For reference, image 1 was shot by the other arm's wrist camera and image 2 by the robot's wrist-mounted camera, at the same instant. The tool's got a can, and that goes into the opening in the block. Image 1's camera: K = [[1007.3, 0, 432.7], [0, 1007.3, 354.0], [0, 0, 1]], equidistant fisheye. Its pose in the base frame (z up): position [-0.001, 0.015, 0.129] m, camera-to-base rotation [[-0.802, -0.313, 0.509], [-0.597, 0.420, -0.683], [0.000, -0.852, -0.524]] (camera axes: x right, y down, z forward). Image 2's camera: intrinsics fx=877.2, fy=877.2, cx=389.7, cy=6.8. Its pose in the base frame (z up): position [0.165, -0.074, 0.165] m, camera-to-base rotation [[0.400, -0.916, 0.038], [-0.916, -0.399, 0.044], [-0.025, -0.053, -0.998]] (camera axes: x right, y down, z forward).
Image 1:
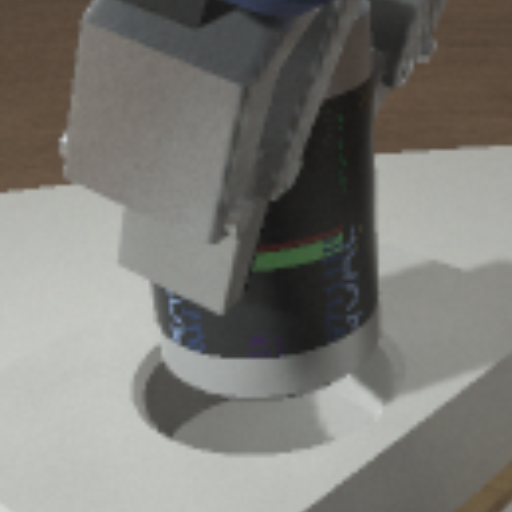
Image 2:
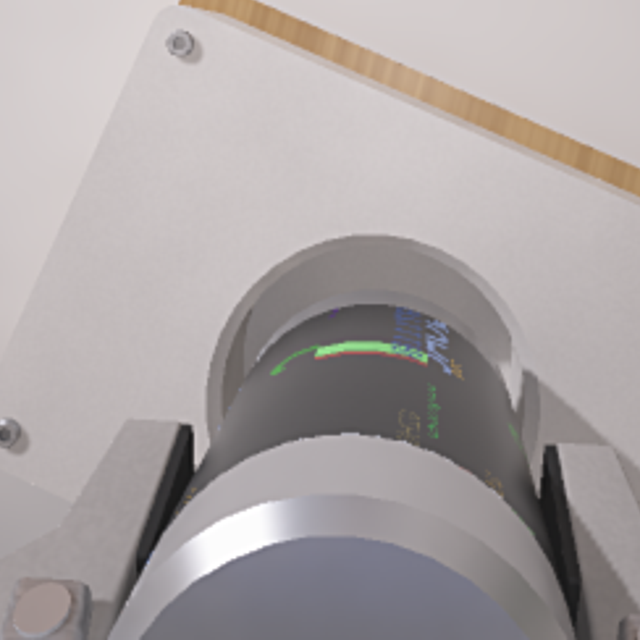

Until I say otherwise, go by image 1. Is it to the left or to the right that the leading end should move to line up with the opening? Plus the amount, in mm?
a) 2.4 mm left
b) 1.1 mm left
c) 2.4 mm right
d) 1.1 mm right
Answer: b
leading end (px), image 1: [271, 344]
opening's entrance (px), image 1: [267, 371]
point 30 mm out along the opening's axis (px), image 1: [253, 220]
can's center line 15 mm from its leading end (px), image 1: [263, 270]
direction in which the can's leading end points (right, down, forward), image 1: [0.00, 0.85, 0.53]
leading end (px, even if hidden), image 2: [376, 424]
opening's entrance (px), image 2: [372, 403]
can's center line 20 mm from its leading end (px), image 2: [368, 494]
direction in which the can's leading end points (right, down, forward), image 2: [0.03, 0.05, 1.00]
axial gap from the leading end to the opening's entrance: 5.3 mm
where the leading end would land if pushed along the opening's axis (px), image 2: [377, 409]
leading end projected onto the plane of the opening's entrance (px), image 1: [273, 369]
